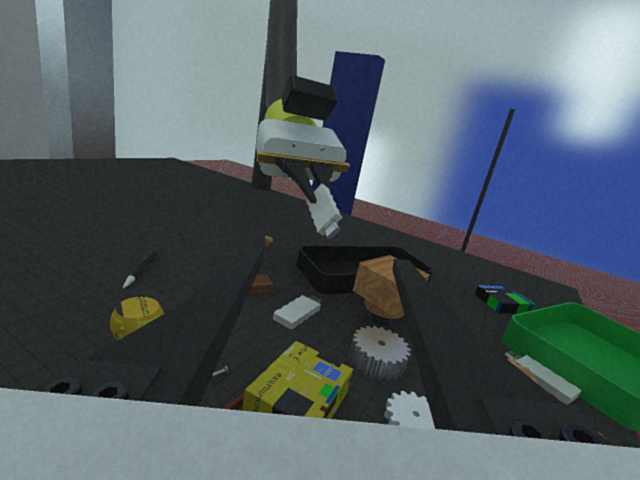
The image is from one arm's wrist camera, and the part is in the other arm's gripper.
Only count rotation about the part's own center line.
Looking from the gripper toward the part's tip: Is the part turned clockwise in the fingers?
no

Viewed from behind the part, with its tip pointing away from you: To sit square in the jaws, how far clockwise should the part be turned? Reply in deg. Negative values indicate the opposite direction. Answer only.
29
